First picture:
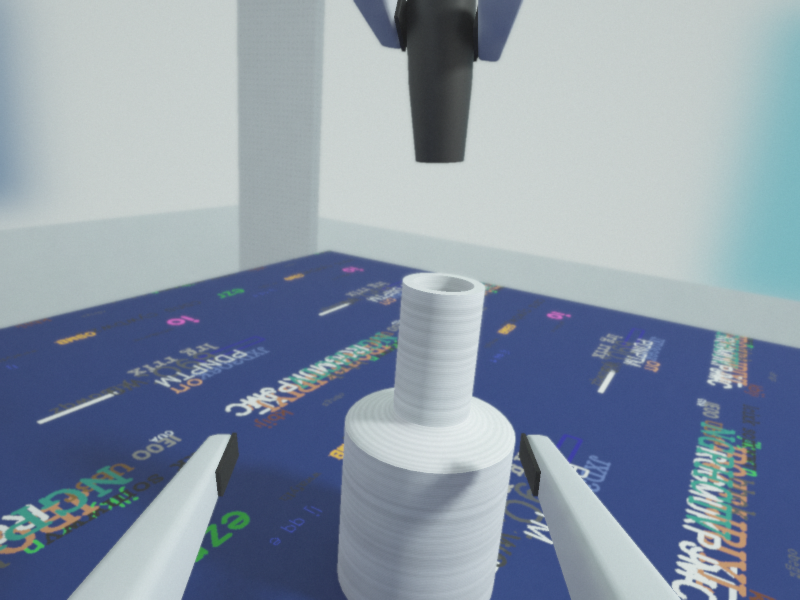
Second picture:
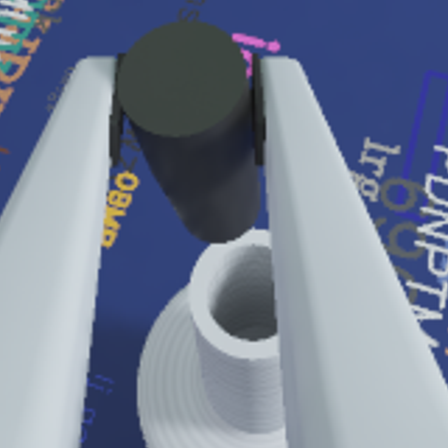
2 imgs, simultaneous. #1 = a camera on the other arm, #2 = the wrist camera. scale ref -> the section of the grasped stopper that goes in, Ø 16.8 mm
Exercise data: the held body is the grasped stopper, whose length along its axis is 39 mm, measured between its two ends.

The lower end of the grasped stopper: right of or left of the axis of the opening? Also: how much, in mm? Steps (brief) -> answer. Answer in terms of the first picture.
Tip at [439, 161], opening at [443, 283]
Gap along the axis ≈ 34.0 mm
Pushed straight in, it lands at [428, 281]
Its miss has a component of 15.2 px left
Scale that way ≈ 3.46 px/mm
Offset = 15.2 / 3.46 = 4.4 mm
Answer: Left, 4.4 mm
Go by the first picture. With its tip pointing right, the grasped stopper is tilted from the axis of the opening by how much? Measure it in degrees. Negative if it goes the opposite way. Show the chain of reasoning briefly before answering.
Tip at [439, 161]
30 mm back along its center line: [440, 41]
If it were straight, that would be at [450, 41]
The difference has a component of 10.1 px left
At about 3.9 px/mm, that's 10.1 / 3.9 = 2.6 mm
Its back end leans asin(2.6 / 30) = 5° that way, so its tip points right
Answer: 5
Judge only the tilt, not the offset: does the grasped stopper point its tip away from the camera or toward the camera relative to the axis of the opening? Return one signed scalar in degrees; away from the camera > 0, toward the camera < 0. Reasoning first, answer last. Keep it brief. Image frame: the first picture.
Tip at [439, 161]
30 mm back along its center line: [440, 41]
If it were straight, that would be at [450, 41]
The difference has a component of 0.5 px toward the camera
At about 0.56 px/mm, that's 0.5 / 0.56 = 0.9 mm
Its back end leans asin(0.9 / 30) = 2° that way, so its tip points away from the camera
Answer: 2
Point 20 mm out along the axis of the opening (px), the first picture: [450, 214]
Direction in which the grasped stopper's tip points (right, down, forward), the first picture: [0.02, 0.95, 0.32]
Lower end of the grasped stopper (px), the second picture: [219, 203]
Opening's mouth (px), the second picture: [252, 291]
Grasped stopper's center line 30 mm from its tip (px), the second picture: [191, 109]
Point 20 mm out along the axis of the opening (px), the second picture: [249, 241]
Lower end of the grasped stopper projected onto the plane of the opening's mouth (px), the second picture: [229, 292]
